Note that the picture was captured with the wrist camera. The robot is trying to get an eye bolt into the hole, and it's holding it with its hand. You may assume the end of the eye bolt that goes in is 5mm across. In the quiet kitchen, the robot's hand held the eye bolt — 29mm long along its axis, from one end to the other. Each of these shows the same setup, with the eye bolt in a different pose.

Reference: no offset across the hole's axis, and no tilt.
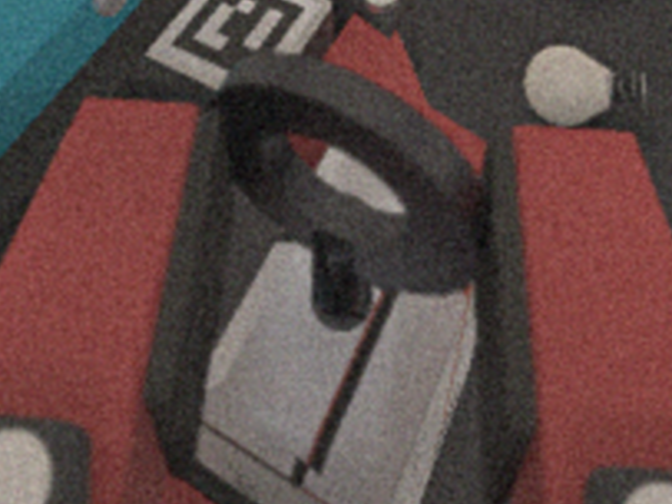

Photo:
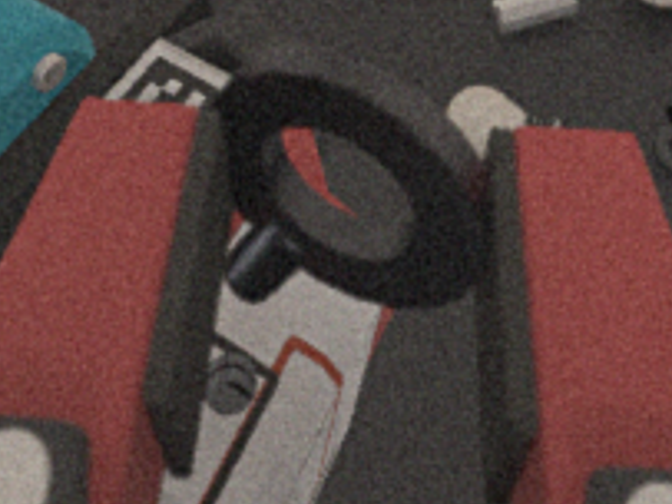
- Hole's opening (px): (229, 383)
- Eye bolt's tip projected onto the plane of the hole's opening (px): (243, 375)
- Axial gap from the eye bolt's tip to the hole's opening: 22.4 mm
